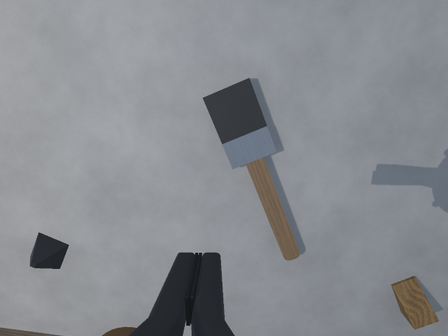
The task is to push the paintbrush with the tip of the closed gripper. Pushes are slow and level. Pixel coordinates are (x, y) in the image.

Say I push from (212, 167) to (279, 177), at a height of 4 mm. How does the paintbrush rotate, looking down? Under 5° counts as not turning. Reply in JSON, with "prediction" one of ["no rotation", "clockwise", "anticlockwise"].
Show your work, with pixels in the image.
In the image, it goes mostly right.
The center of mass is at (255, 162).
The push's line passes below the center of mass.
Pushing right, below the center of mass, turns it counterclockwise.
Answer: {"prediction": "anticlockwise"}
